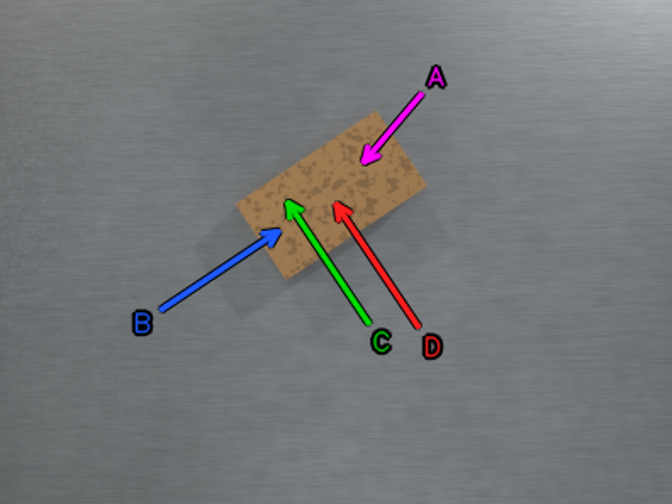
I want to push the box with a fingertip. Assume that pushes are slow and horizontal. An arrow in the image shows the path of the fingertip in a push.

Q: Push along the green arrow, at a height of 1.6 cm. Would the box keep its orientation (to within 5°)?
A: No
